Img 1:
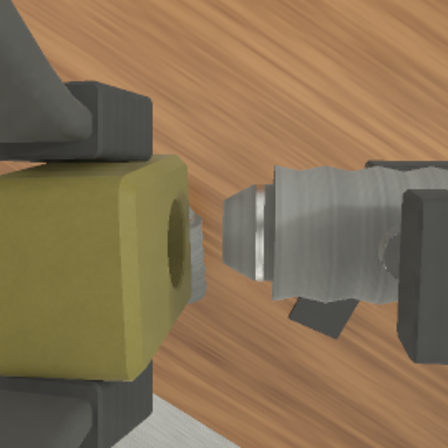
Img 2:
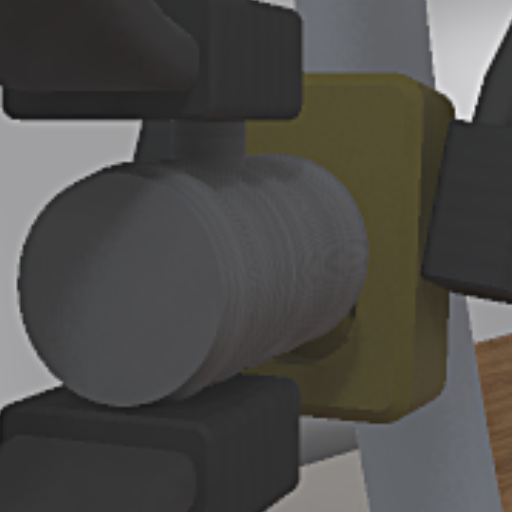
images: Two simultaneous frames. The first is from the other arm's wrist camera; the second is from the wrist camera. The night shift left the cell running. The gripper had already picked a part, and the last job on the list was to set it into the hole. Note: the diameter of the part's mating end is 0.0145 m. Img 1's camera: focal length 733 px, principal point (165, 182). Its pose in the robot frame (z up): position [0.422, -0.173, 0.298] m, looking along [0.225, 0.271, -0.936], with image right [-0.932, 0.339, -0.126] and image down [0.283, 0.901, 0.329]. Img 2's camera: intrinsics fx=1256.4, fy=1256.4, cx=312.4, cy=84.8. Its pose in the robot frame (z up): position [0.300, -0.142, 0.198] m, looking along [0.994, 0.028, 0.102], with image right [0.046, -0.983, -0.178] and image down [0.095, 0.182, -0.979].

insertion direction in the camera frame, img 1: [-0.98, 0.02, 0.21]
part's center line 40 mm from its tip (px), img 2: (126, 286)
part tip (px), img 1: (223, 231)
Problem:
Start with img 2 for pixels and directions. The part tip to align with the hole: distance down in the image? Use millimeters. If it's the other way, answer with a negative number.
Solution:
7
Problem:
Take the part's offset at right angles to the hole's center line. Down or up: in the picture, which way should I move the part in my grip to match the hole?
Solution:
down
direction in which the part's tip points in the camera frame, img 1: [-0.99, -0.01, 0.12]
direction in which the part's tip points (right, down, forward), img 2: [0.35, 0.03, 0.94]
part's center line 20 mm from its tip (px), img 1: (358, 234)
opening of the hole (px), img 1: (177, 243)
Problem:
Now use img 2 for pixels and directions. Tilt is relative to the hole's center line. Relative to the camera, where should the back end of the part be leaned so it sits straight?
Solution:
Toward the camera
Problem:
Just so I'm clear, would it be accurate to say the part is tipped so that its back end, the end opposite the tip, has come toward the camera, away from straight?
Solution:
No
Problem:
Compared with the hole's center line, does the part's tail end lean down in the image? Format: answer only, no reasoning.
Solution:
yes
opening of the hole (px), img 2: (295, 302)
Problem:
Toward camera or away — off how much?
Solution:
4 mm toward the camera.
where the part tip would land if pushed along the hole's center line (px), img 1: (167, 231)
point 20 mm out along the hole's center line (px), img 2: (233, 311)
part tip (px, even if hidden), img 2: (302, 243)
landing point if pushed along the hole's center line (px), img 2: (326, 242)
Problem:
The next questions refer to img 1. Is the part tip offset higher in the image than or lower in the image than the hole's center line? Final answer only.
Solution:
higher
